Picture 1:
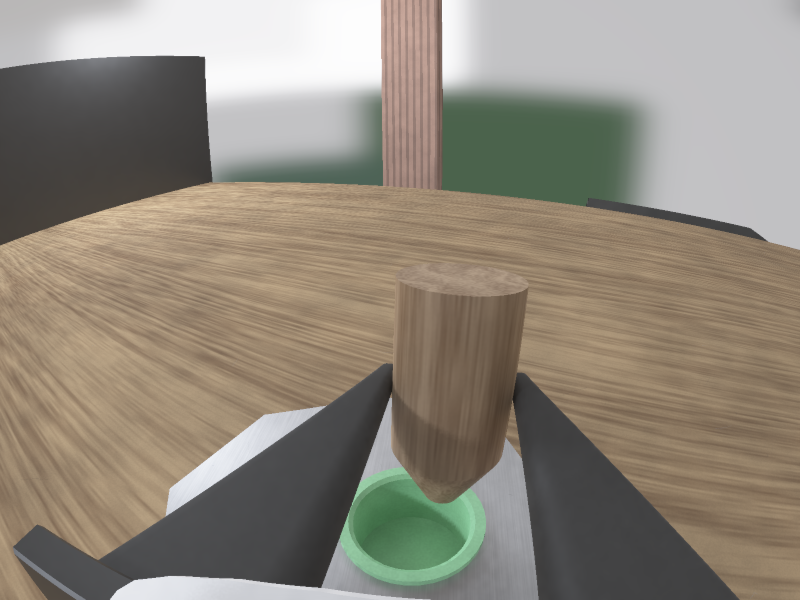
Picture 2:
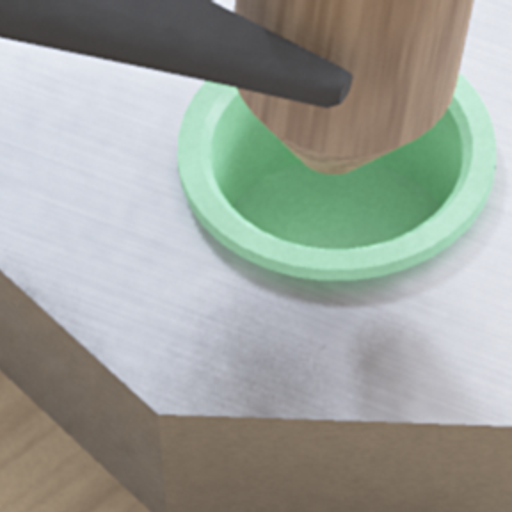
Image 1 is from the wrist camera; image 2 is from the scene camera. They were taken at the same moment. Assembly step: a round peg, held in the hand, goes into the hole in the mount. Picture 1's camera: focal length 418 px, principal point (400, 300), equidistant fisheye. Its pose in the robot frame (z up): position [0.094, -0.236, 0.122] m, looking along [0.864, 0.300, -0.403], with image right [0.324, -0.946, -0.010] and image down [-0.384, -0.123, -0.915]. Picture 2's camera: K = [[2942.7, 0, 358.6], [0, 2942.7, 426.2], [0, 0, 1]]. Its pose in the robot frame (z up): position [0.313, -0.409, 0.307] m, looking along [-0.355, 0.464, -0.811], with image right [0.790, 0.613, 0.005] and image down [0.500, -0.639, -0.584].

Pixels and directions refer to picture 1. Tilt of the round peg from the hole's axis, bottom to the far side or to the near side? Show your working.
If it were straight, the round peg would be seen about 40° from end-on
It's seen about 47° from end-on
Its tail end leans 47 - 40 = 7° to the far side, so its bottom points to the near side
Answer: Near side

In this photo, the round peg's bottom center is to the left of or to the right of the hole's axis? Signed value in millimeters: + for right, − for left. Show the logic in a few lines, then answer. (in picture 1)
Bottom at (441, 492), hole at (411, 518)
Gap along the axis ≈ 9.1 mm
Pushed straight in, it lands at (439, 512)
Its miss has a component of 27.4 px right
Scale that way ≈ 3.67 px/mm
Offset = 27.4 / 3.67 = 7.5 mm
Answer: 7.5

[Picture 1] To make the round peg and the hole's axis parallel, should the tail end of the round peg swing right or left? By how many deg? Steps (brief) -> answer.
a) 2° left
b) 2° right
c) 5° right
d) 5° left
Bottom at (441, 492)
50 mm back along its center line: (459, 310)
If it were straight, that would be at (453, 321)
The difference has a component of 7.7 px right
At about 4.97 px/mm, that's 7.7 / 4.97 = 1.5 mm
Its tail end leans asin(1.5 / 50) = 2° that way, so its bottom points left
Answer: a
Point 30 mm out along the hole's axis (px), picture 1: (413, 440)
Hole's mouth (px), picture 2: (336, 145)
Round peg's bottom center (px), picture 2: (331, 144)
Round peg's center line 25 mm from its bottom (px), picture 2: (351, 14)
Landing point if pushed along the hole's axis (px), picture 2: (331, 192)

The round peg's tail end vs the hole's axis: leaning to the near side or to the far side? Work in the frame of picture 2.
Near side
